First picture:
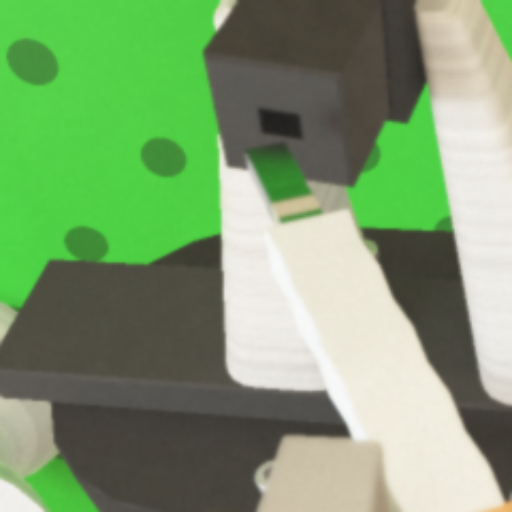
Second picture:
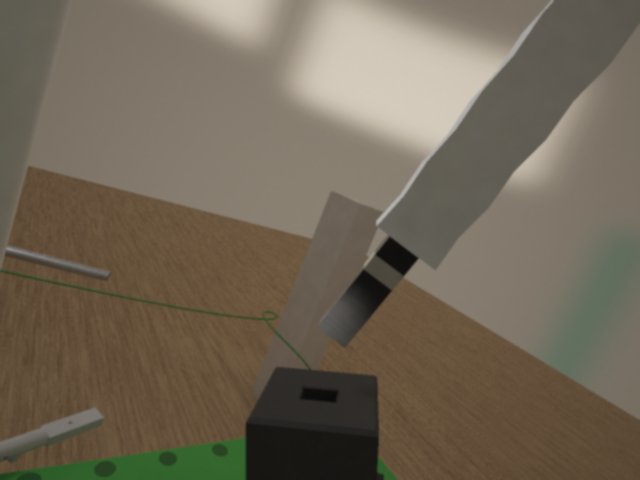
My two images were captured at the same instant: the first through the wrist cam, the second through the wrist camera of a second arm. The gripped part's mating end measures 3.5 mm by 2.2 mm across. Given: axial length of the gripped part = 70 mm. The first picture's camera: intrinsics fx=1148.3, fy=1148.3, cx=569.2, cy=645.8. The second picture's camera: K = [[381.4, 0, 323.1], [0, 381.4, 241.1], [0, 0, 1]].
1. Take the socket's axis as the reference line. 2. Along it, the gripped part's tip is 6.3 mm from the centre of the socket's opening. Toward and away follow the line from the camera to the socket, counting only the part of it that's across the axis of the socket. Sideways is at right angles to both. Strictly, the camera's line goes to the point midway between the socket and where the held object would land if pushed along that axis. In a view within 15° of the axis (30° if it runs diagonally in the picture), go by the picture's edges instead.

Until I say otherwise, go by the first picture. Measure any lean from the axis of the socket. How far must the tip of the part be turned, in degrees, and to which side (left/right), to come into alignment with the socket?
29 degrees, right

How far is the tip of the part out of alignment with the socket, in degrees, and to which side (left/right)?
29 degrees, left

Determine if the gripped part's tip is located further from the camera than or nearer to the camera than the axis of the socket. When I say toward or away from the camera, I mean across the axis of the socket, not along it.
Nearer

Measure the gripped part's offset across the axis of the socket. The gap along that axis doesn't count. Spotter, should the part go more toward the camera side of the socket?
No
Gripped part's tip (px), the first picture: x=266, y=156
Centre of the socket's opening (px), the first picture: x=279, y=125
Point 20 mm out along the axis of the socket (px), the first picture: x=200, y=264
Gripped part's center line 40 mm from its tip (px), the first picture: x=437, y=490
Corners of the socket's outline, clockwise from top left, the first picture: x=257, y=109, x=298, y=115, x=302, y=140, x=261, y=134
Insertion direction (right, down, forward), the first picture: [0.17, -0.81, 0.56]
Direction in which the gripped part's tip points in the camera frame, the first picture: [-0.42, -0.78, 0.47]
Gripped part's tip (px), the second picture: x=332, y=333
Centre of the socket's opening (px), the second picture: x=319, y=393
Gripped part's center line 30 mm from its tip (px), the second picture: x=533, y=84
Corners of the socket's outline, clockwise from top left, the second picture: x=303, y=386, x=338, y=389, x=336, y=401, x=299, y=398
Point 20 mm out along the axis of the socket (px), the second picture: x=325, y=201
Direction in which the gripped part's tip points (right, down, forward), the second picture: [-0.59, 0.78, 0.21]
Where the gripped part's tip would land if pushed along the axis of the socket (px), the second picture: x=330, y=389
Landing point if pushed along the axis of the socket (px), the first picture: x=289, y=116
